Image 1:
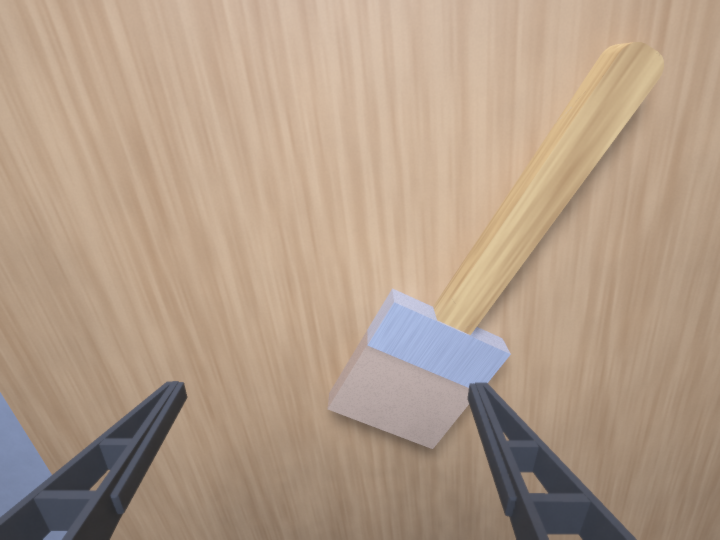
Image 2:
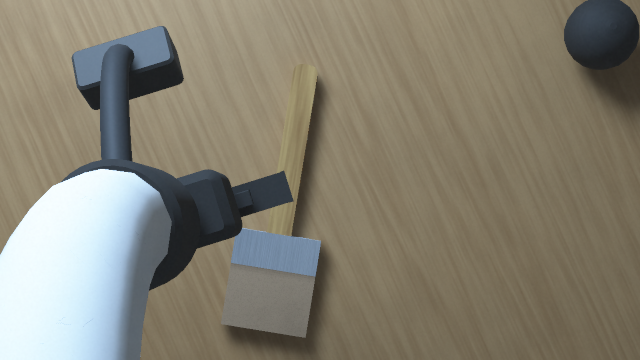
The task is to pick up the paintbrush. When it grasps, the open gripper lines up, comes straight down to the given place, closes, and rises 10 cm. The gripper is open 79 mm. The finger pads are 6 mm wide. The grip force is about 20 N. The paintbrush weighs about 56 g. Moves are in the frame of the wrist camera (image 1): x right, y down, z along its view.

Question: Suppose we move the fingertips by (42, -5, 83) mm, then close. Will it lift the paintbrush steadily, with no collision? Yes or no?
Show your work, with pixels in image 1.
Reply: Open fingertips: (346, 329) and (510, 329)
Their height above the table: 4 mm
Way in: clear.
The fingers overlap it by 9 mm from their tips.
Width at the pads: 48 mm
Once gripped, the pads press on it about 25° from head-on.
Weight: about 56 g
Center of mass: (452, 320), 10 mm horizontally from the middle of where it's gripped
The pads can hold that.
Answer: Yes
